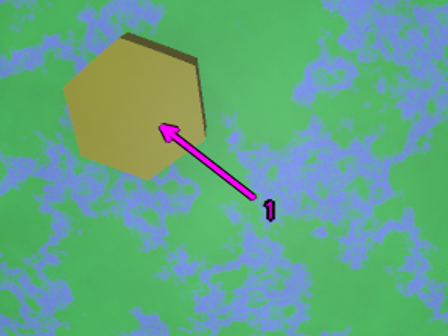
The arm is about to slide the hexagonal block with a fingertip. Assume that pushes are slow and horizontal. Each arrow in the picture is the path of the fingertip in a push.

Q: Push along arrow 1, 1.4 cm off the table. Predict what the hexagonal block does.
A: It slides along with almost no turn.

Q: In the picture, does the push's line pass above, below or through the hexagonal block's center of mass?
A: Through it

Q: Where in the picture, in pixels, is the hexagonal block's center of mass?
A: (137, 106)
